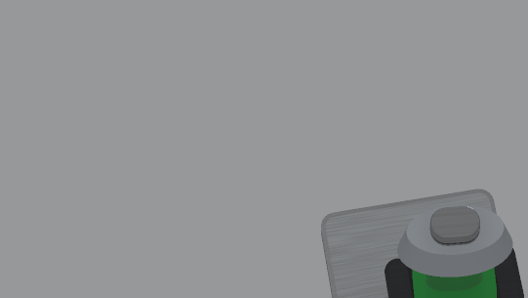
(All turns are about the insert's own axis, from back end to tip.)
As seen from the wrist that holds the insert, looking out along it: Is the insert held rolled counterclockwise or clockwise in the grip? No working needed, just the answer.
counterclockwise
